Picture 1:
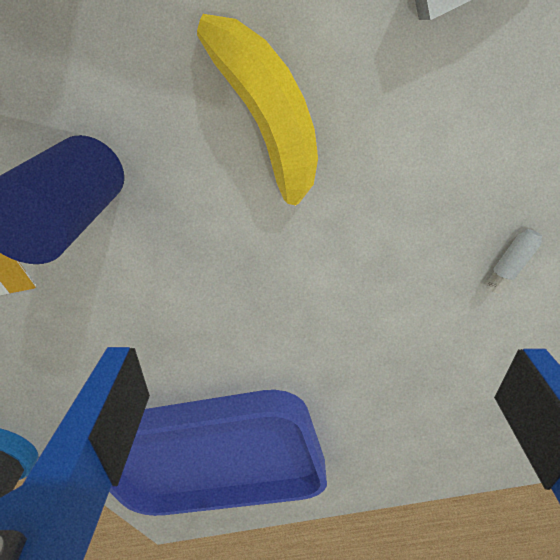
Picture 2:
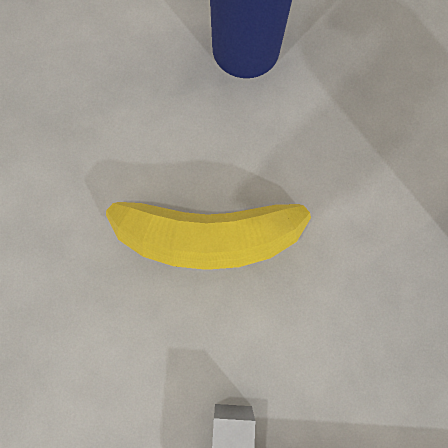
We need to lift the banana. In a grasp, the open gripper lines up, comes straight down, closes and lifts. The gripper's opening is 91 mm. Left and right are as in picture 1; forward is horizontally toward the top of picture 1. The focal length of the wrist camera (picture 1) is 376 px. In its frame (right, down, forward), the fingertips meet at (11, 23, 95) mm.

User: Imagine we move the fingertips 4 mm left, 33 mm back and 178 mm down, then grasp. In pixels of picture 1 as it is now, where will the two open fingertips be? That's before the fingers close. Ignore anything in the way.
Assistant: (226, 204) and (358, 204)

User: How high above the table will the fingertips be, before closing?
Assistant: 11 mm

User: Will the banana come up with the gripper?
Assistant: No.

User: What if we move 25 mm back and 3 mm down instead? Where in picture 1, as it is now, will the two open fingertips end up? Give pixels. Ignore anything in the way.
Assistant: (164, 420) and (470, 422)

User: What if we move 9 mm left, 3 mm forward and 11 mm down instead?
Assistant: (119, 331) and (454, 332)
